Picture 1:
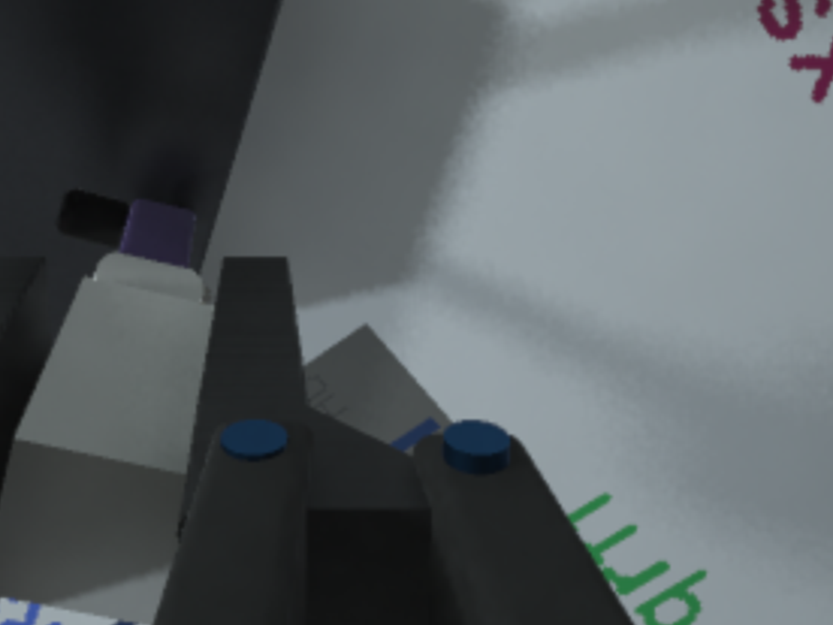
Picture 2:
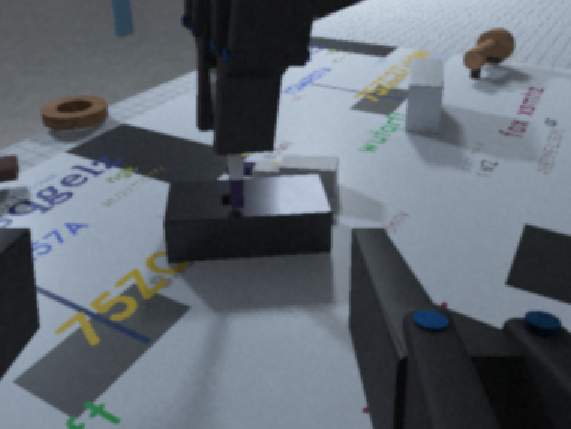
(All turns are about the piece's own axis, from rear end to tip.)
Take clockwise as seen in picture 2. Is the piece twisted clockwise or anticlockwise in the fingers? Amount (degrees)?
15.3 degrees clockwise
